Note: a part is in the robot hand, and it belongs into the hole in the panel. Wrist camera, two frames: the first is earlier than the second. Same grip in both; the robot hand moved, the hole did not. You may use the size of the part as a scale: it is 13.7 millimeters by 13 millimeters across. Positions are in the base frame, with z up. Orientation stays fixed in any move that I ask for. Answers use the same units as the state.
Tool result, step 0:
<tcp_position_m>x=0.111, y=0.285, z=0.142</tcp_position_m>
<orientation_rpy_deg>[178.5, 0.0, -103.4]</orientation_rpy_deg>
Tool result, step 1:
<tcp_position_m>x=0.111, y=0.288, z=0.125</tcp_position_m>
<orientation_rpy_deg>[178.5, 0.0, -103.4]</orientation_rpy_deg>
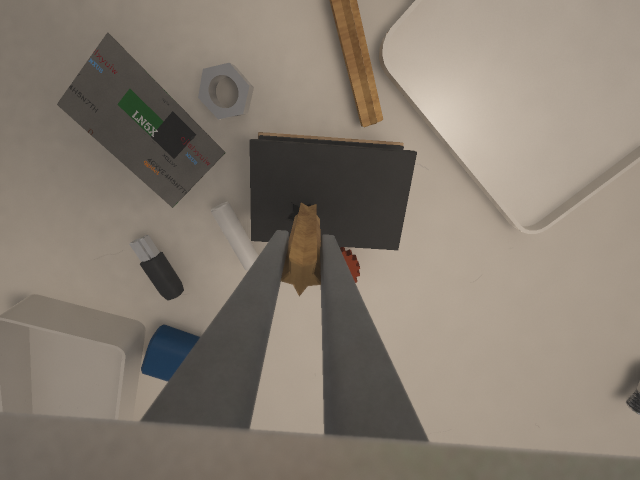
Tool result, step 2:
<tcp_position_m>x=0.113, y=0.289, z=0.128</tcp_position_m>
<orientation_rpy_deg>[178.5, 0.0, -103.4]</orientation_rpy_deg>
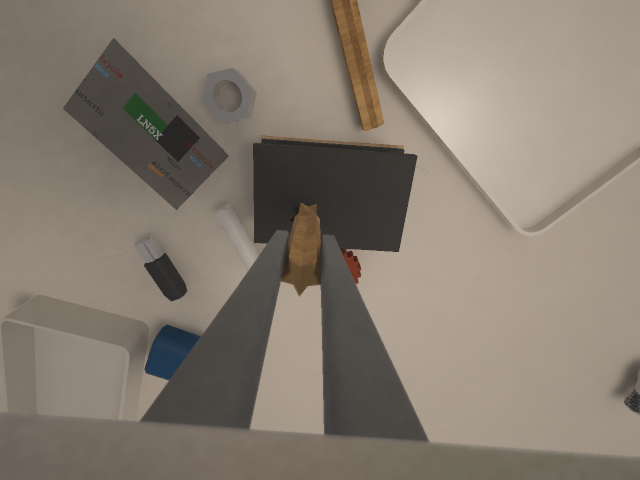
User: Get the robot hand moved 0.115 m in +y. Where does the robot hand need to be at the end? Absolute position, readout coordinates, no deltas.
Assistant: x=0.113, y=0.404, z=0.128
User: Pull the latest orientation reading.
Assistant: [178.5, 0.0, -103.4]
